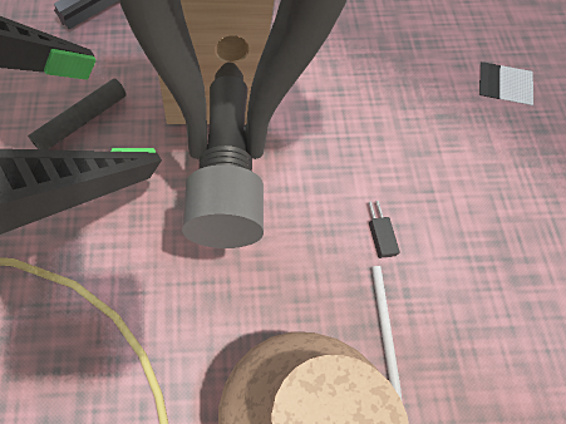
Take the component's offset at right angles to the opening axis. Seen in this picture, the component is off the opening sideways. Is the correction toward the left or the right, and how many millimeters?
Toward the right, 1 mm
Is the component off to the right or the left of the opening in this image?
The left
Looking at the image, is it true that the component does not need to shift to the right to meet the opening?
No
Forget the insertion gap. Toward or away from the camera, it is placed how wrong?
Too much toward the camera
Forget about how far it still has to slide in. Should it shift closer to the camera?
No
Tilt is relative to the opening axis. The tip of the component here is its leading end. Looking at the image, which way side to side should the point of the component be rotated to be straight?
Left
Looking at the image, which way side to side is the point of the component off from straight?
Right
